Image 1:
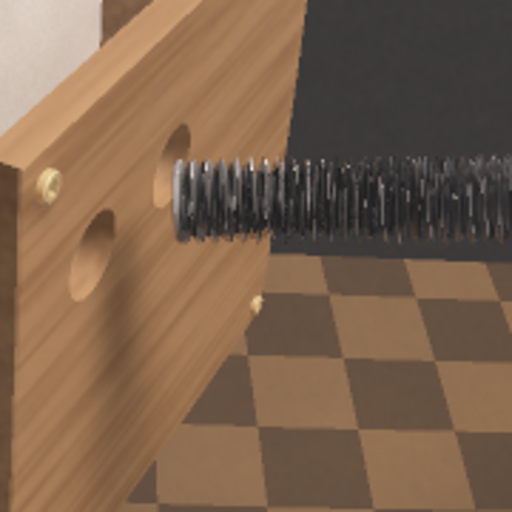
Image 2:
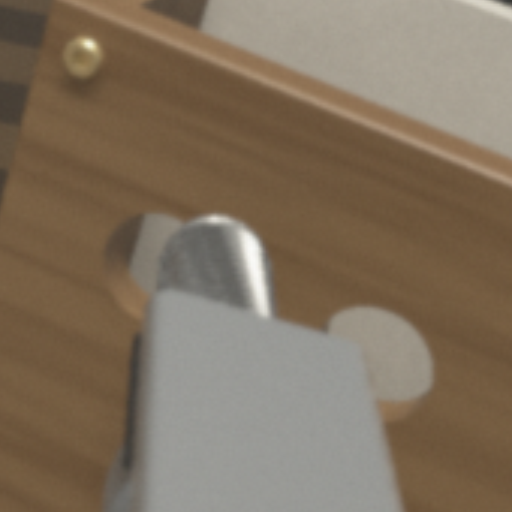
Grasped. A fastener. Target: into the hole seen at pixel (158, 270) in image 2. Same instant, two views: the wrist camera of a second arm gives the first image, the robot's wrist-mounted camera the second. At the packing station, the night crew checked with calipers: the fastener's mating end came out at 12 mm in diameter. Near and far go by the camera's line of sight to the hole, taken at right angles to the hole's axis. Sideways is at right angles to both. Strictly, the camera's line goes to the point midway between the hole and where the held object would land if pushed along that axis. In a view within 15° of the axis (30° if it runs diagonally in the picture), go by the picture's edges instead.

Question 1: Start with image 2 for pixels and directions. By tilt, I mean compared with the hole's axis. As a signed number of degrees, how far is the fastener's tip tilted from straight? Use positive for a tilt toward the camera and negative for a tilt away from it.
-18°

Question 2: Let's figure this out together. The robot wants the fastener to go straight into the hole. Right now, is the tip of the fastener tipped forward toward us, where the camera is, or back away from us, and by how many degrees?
Back away from us, 18 degrees.

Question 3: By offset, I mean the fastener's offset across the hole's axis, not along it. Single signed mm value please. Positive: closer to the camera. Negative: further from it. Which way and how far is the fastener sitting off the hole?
10.2
